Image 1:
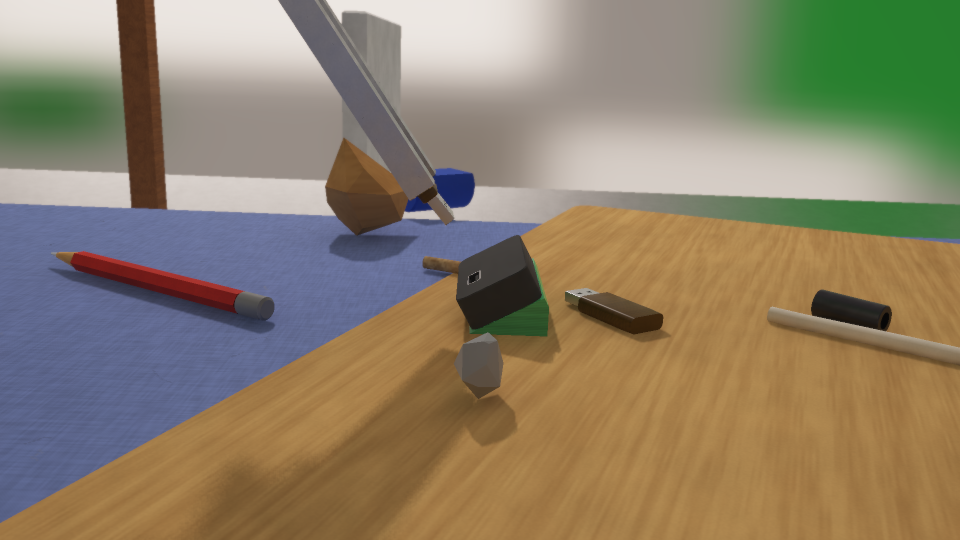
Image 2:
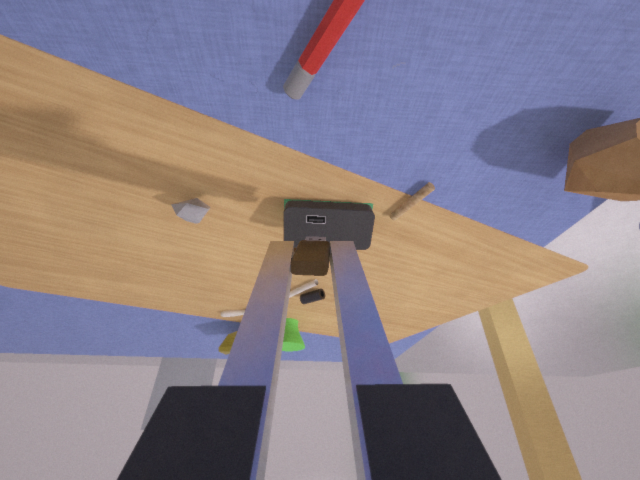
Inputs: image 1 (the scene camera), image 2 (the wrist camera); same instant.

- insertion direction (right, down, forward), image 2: [-0.02, -0.46, 0.89]
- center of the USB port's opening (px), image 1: (474, 277)
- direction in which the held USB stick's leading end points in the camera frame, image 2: [0.06, -0.29, 0.96]
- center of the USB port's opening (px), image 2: (316, 219)
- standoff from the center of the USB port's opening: 25.8 mm
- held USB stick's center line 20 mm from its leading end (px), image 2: (313, 251)
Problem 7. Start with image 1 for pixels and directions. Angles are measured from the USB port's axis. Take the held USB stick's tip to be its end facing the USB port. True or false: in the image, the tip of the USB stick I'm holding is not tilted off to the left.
True
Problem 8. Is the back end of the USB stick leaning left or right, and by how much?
Left, 11°
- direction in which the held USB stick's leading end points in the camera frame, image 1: [0.60, 0.75, 0.29]
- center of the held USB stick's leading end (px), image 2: (316, 240)
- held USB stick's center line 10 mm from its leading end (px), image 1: (433, 198)
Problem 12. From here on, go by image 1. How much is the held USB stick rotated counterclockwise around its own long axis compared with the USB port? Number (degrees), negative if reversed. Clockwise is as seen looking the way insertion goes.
+2
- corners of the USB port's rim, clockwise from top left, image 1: (468, 276), (479, 271), (479, 279), (468, 284)
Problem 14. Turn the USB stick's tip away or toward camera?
toward
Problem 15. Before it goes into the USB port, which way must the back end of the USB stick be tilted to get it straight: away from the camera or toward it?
The back end must be tilted 4° away from the camera.
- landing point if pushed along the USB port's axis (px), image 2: (315, 222)
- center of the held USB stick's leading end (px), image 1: (449, 218)
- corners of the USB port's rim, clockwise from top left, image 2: (307, 215), (325, 216), (325, 223), (306, 222)
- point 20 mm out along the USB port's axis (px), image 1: (451, 233)
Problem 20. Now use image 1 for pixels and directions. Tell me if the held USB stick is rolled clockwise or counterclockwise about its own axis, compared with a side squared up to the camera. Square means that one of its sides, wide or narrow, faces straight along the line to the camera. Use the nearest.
clockwise
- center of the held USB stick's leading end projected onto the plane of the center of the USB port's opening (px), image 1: (478, 275)
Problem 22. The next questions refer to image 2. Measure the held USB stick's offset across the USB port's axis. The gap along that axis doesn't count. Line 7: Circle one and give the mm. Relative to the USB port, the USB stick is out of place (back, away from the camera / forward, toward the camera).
Back, away from the camera, 2.1 mm
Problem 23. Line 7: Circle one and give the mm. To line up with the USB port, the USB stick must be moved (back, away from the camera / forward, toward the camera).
Forward, toward the camera, 2.1 mm
